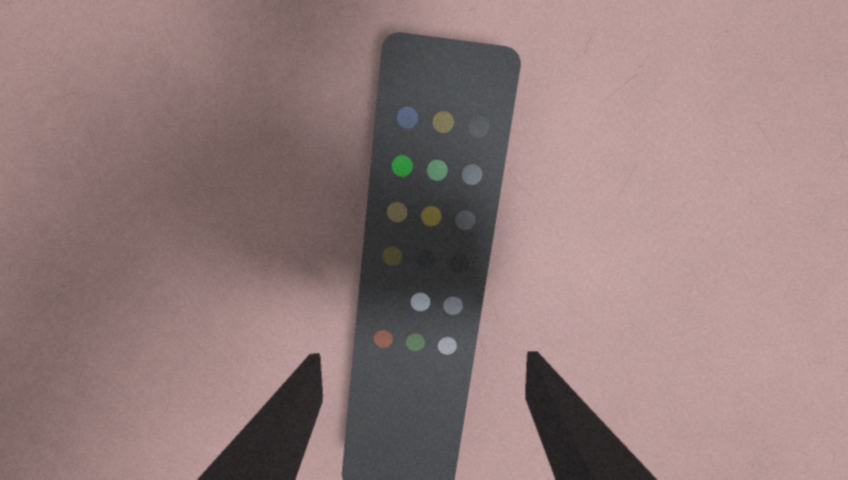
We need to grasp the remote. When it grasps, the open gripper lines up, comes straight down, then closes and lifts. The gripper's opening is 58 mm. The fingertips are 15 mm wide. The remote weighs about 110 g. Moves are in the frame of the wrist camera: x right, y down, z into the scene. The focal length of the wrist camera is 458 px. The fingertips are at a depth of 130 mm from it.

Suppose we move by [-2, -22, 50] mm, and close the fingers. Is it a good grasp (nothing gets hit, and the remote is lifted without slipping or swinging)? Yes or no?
Yes

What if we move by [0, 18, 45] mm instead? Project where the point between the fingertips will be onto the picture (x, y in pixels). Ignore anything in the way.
[423, 387]

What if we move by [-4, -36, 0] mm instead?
[410, 250]
